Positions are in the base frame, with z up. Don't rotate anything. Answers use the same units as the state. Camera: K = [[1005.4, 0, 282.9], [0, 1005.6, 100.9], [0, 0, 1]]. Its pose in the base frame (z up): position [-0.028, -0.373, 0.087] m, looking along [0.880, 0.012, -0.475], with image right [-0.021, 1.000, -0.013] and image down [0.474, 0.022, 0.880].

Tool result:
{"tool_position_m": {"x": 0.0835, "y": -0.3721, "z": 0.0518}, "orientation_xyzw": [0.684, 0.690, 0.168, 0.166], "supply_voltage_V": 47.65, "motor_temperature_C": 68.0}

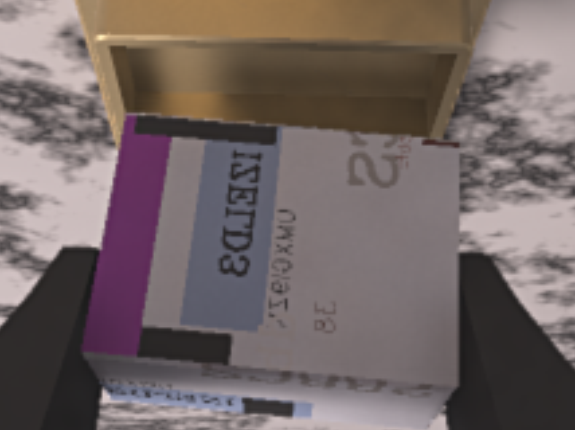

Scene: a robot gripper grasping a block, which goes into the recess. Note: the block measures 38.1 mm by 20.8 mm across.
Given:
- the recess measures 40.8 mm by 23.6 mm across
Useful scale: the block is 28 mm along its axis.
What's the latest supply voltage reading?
47.65 V
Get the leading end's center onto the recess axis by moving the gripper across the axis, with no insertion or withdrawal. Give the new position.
{"x": 0.0833, "y": -0.3733, "z": 0.0518}
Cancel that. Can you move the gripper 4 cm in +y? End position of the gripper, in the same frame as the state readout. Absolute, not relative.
{"x": 0.0835, "y": -0.3321, "z": 0.0518}
